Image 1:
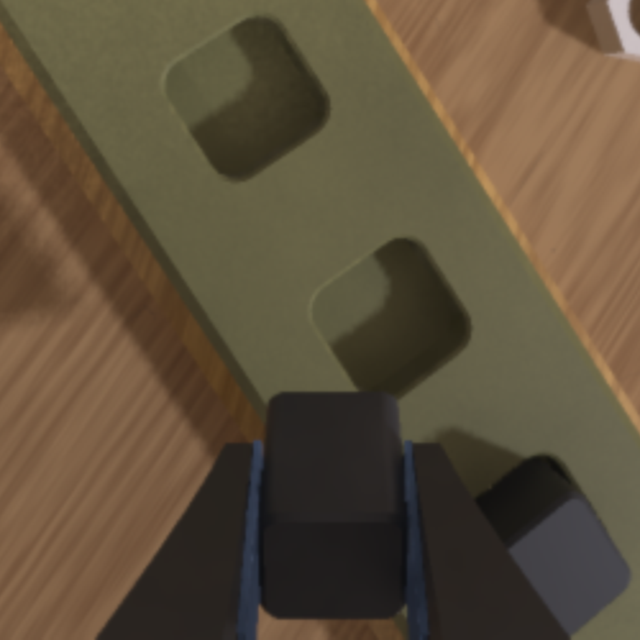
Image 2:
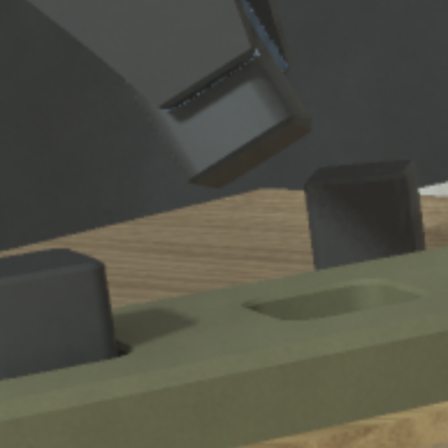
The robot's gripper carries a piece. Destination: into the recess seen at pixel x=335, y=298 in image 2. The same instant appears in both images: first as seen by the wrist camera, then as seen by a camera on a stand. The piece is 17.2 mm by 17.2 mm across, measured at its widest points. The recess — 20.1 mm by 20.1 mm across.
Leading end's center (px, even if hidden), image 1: (332, 437)
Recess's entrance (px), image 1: (391, 320)
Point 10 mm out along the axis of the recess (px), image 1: (409, 334)
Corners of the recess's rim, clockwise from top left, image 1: (301, 304), (409, 227), (477, 335), (373, 414)
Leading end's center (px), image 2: (254, 156)
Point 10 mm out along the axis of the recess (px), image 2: (326, 225)
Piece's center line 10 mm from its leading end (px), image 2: (216, 94)
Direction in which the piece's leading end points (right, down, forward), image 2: [0.53, 0.85, 0.03]
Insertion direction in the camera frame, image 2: [0.08, 0.97, 0.24]
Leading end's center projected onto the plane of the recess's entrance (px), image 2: (272, 286)
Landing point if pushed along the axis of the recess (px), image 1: (308, 399)

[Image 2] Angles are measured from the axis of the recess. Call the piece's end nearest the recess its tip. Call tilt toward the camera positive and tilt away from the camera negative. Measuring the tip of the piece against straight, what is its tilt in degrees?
+17°

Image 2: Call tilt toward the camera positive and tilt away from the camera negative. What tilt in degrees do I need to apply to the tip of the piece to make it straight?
-17°

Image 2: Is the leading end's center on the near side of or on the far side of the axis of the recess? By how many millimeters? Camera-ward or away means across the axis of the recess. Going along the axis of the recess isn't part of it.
Far side, 15 mm

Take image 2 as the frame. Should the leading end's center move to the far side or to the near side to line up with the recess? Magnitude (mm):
Near side, 15 mm

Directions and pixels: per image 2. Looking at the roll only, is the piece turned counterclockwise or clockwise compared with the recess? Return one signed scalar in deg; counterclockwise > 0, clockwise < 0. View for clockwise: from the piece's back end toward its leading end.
-30

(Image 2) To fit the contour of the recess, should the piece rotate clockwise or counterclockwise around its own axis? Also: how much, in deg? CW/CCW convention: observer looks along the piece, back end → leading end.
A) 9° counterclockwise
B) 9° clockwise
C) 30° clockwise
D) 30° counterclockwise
D

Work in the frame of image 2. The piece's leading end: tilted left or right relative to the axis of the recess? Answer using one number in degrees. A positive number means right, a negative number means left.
24
